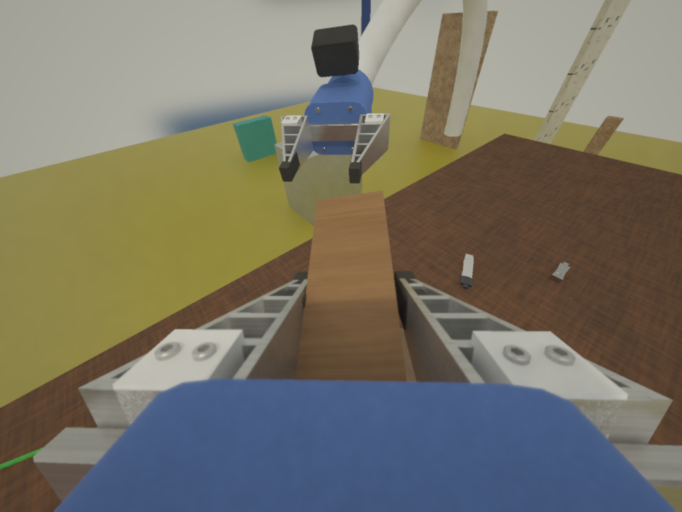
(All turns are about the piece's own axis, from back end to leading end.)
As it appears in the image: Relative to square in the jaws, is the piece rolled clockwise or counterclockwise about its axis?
counterclockwise

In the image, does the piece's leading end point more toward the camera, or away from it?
away

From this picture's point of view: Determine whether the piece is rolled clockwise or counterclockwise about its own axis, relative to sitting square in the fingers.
counterclockwise

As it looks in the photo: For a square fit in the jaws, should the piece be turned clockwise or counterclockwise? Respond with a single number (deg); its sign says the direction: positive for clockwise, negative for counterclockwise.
9
